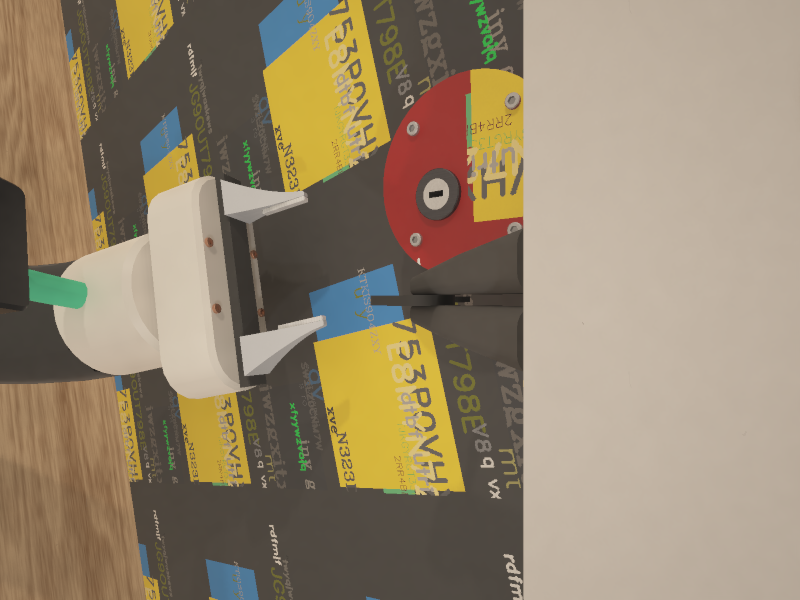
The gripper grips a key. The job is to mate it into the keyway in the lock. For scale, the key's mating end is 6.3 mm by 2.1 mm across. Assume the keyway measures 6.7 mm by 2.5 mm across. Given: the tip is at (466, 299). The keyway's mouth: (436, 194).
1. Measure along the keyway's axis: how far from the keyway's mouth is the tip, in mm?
6.4 mm
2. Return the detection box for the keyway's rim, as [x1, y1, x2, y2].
[429, 189, 443, 198]
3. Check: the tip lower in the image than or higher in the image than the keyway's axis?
Lower
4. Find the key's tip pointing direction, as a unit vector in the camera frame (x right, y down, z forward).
[0.63, -0.01, 0.78]
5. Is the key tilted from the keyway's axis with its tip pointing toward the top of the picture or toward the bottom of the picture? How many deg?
2° down
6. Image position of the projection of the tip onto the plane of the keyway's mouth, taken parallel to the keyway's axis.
(474, 298)
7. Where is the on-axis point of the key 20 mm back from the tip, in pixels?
(436, 299)
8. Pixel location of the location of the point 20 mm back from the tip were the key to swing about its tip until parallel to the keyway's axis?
(437, 301)
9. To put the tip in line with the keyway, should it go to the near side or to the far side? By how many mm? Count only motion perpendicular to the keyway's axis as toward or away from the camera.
22.5 mm to the far side
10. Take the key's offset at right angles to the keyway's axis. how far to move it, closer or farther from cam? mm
farther, 22.5 mm
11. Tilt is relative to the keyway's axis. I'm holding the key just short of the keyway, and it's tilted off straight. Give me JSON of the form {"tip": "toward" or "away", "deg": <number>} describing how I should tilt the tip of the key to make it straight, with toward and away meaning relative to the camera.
{"tip": "away", "deg": 2}
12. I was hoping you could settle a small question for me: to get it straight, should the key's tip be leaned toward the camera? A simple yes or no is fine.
No
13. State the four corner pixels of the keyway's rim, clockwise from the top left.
(429, 192), (443, 189), (443, 196), (429, 198)
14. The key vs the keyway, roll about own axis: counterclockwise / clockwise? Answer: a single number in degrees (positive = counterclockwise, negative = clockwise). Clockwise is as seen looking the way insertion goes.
0
